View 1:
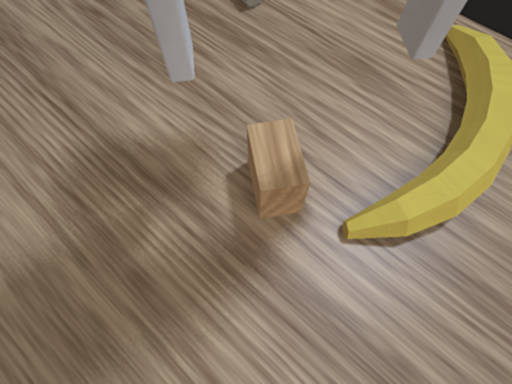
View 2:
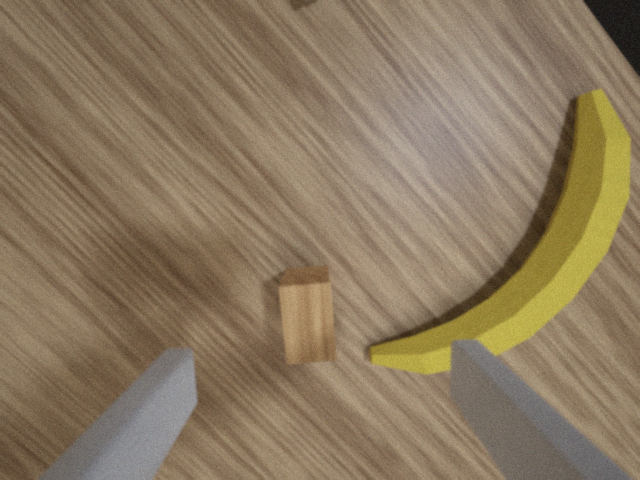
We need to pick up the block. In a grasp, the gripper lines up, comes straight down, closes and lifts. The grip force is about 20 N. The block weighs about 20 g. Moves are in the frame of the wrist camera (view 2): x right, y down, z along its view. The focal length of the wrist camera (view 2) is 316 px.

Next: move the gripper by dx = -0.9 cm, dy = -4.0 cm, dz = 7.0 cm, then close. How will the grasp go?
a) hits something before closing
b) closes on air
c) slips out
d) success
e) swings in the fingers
b

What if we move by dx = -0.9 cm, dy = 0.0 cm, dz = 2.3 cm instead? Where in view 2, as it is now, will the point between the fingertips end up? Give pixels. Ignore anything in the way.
(296, 346)

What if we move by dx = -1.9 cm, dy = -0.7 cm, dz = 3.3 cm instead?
(273, 320)
